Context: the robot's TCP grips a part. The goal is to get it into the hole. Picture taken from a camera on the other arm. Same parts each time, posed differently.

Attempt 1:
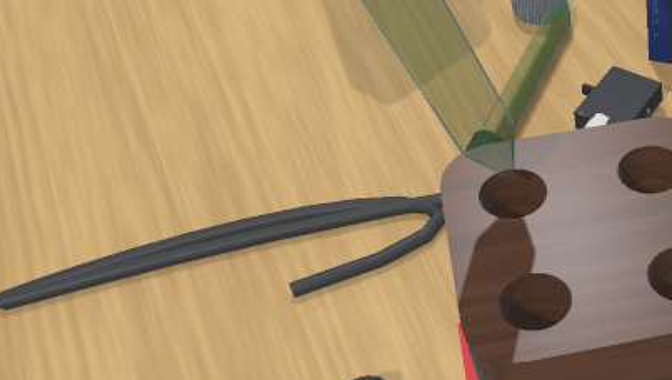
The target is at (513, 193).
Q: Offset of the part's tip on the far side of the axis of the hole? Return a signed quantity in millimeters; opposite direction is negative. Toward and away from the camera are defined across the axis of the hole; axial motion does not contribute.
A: 0.2

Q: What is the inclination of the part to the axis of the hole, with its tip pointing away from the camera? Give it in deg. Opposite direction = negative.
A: 2

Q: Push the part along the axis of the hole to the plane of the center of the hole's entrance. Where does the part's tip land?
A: (512, 192)

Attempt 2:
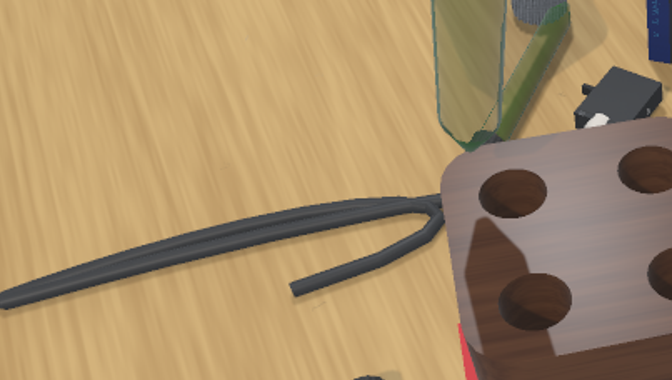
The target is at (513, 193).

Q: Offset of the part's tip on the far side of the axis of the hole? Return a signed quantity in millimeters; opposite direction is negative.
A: 3.2

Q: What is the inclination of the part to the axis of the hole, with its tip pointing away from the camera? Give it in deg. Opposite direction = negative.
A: 17

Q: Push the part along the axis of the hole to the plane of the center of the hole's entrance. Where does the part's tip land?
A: (479, 186)

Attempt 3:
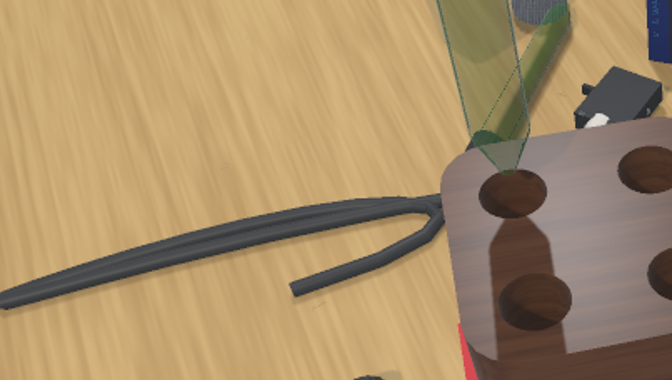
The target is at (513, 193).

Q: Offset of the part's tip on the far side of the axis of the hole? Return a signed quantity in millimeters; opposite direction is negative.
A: 0.0

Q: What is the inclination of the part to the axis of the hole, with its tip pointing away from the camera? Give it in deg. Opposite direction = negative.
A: 0

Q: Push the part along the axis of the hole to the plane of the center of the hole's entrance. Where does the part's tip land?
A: (513, 193)

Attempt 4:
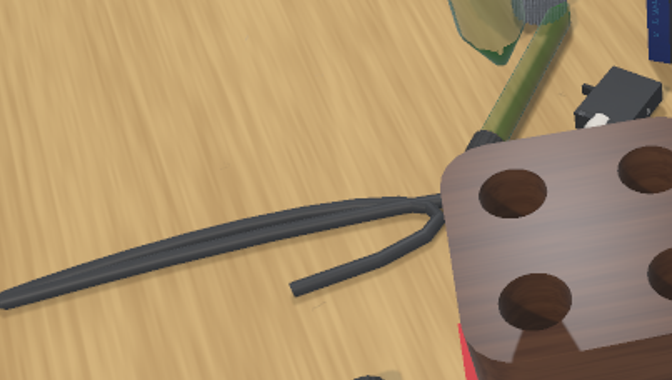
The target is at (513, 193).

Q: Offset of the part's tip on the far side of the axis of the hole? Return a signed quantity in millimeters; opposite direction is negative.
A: 0.4

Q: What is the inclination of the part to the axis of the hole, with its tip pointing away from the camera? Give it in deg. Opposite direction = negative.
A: 16

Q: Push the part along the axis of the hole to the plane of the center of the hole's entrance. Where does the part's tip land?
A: (526, 189)

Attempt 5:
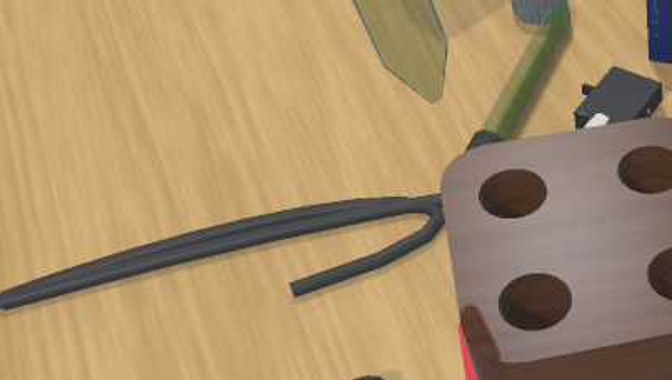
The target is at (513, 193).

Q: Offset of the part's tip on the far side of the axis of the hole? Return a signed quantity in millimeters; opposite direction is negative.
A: -1.6

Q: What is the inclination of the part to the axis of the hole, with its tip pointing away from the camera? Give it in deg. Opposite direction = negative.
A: 1

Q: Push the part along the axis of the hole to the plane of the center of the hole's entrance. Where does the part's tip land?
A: (465, 209)

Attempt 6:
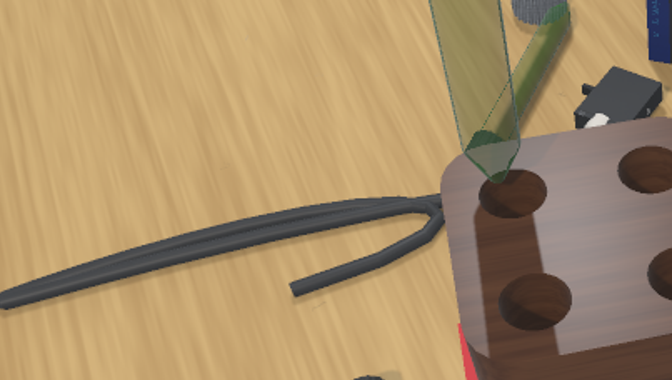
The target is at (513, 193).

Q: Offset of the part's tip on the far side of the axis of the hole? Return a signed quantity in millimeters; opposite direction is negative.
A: 4.1

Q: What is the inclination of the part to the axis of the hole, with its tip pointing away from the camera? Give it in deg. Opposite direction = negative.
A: 5

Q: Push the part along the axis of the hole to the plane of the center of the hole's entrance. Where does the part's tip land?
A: (497, 179)

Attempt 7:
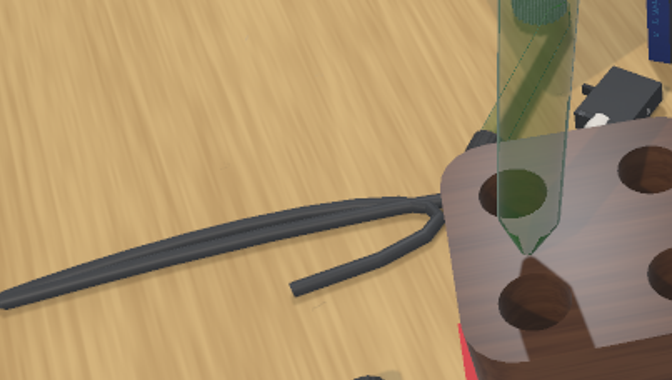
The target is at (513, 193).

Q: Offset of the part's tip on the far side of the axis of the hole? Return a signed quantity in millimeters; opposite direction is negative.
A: -15.0

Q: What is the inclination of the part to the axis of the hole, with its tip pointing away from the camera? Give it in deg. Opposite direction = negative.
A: 4

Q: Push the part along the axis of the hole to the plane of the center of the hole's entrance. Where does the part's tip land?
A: (528, 255)

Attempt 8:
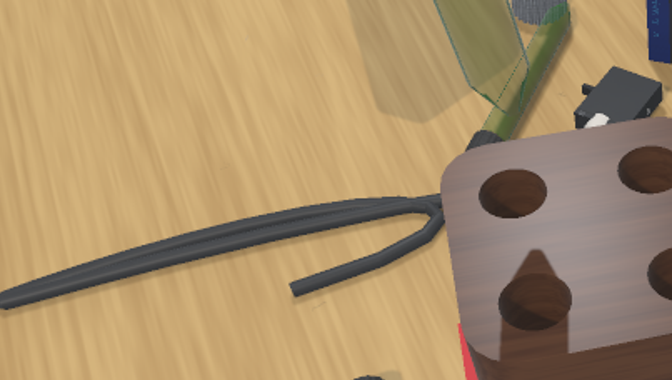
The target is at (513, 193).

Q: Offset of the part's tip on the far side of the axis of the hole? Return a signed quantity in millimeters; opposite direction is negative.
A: 0.8

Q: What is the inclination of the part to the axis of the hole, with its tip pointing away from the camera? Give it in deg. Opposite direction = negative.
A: 6

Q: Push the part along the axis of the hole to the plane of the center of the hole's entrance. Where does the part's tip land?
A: (527, 187)
